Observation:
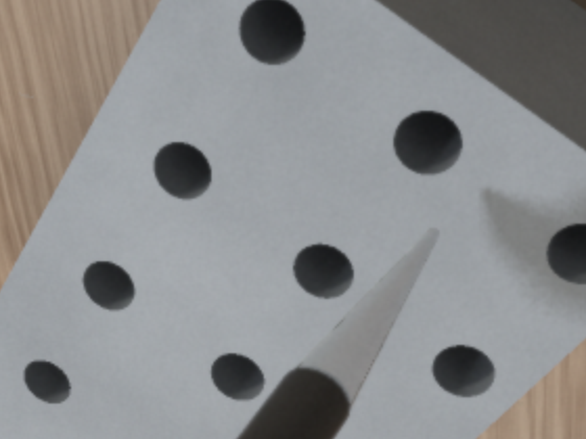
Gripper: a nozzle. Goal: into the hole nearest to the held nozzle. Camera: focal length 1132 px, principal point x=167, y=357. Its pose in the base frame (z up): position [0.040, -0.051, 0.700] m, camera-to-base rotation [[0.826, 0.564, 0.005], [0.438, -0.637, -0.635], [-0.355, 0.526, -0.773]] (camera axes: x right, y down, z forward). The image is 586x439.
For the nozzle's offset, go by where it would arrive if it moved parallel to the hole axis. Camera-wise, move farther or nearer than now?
Nearer
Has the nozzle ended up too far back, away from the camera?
Yes
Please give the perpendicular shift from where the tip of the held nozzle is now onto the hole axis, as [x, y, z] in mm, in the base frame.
[-8.9, 4.4, 0.0]
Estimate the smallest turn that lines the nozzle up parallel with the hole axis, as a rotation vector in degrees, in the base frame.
[-10, 6, 0]
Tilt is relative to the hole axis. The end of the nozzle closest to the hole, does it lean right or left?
It leans right.
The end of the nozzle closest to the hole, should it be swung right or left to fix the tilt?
It should be swung left.
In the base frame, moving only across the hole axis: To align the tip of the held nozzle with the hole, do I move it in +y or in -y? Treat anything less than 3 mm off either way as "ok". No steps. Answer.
+y
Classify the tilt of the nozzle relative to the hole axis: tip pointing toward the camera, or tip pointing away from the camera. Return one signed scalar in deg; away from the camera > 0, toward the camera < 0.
-9
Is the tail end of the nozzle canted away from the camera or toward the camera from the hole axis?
Away
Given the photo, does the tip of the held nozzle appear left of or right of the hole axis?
Right
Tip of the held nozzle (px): x=434, y=232
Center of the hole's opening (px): x=427, y=143
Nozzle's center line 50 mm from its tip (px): x=314, y=399
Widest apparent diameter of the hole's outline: 69 px
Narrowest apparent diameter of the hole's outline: 64 px
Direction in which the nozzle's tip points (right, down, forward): [0.51, -0.57, 0.64]
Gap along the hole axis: 20.1 mm
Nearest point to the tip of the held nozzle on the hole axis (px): x=407, y=186
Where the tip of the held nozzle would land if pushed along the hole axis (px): x=452, y=186
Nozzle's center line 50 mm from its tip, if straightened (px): x=374, y=385
